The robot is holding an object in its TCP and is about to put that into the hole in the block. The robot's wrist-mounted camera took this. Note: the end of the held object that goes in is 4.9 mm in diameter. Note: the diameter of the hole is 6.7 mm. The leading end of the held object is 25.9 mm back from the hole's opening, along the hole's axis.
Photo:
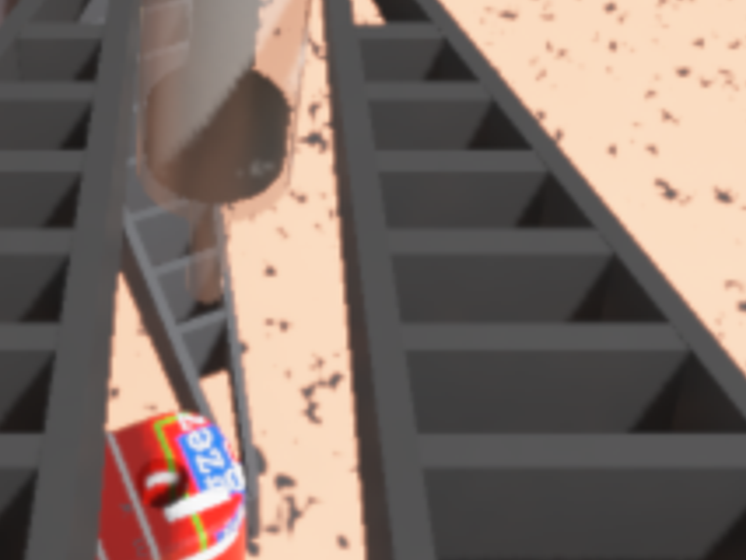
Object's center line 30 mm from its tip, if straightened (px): [196, 89]
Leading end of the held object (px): [205, 288]
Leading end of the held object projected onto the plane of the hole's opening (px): [211, 429]
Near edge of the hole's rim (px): [163, 508]
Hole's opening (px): [162, 482]
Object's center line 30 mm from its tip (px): [219, 89]

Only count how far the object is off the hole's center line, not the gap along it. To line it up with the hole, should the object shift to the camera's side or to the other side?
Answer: the camera's side
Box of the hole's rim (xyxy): [134, 457, 190, 508]

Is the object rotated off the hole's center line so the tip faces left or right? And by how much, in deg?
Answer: Left, 5°

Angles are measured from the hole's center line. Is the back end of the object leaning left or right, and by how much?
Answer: Right, 5°
